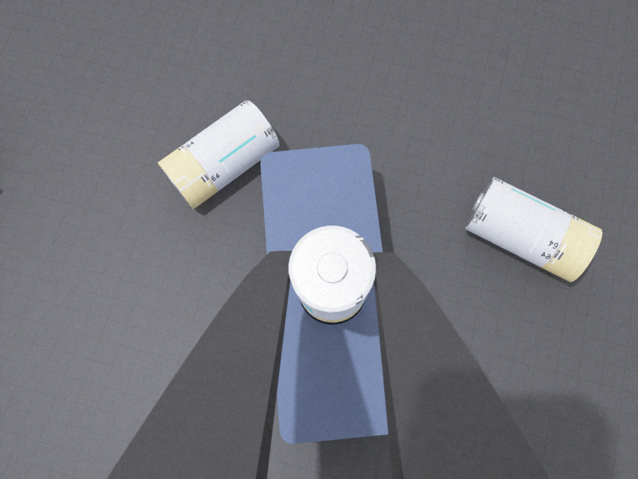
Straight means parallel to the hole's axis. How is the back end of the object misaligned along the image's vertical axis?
Tilted down
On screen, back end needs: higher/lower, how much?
Higher, 5°
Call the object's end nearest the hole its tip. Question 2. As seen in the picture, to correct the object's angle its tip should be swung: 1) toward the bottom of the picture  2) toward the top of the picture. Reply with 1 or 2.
1
